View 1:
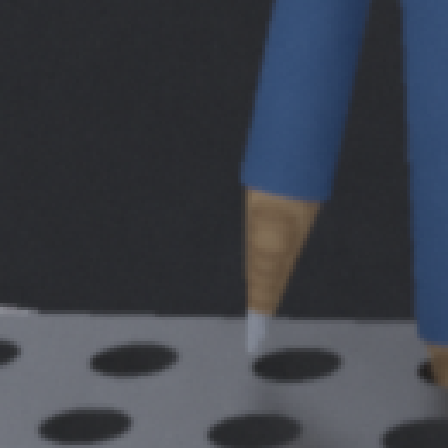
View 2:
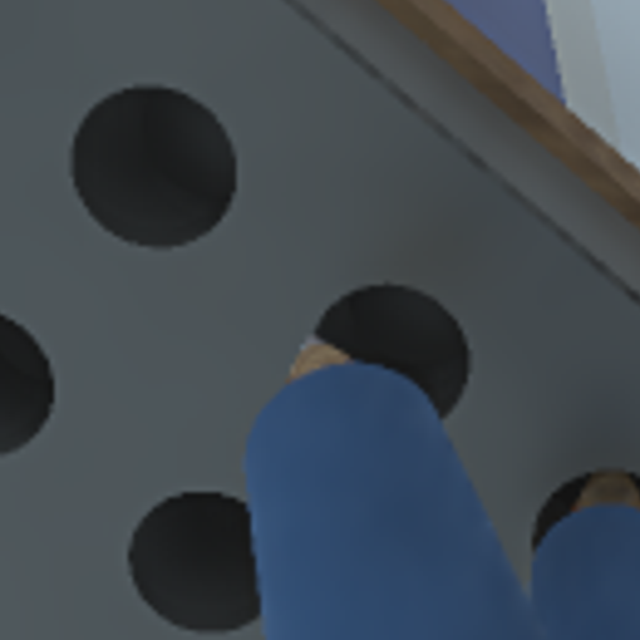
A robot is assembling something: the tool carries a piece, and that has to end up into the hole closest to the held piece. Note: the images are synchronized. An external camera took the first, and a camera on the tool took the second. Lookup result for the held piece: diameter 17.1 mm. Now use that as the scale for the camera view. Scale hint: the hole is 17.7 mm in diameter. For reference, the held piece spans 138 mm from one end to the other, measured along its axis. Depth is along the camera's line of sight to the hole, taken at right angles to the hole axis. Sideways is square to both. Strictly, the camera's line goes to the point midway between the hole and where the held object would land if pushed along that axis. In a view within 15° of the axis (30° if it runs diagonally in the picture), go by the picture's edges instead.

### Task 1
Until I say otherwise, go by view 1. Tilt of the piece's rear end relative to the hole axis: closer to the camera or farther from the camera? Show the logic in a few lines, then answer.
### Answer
If it were straight, the piece would be seen about 69° from end-on
It's seen about 77° from end-on
Its rear end leans 77 - 69 = 8° farther from the camera, so its leading end points closer to the camera
Final answer: Farther
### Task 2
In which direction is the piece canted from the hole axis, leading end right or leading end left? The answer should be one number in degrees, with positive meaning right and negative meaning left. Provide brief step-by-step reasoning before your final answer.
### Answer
Leading end at (252, 351)
50 mm back along its center line: (304, 90)
If it were straight, that would be at (234, 95)
The difference has a component of 70.8 px right
At about 5.42 px/mm, that's 70.8 / 5.42 = 13.1 mm
Its rear end leans asin(13.1 / 50) = 15° that way, so its leading end points left
Final answer: -15
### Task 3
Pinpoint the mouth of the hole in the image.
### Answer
(296, 364)
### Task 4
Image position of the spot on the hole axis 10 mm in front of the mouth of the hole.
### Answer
(293, 315)
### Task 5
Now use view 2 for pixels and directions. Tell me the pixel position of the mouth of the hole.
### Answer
(389, 361)
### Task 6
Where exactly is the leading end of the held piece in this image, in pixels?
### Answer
(312, 344)
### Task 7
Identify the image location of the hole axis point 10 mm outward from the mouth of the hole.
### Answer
(374, 394)
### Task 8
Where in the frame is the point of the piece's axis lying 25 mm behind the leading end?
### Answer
(338, 429)
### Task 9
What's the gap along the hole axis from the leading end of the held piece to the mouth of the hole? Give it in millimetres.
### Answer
3.6 mm
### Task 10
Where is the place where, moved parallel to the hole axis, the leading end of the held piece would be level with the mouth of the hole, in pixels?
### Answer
(319, 333)
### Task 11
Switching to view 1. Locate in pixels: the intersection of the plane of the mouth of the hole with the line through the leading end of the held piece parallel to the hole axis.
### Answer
(253, 368)
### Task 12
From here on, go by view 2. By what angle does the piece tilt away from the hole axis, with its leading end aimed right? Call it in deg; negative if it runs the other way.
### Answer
-15
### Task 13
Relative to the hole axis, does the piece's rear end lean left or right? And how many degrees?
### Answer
15 deg right
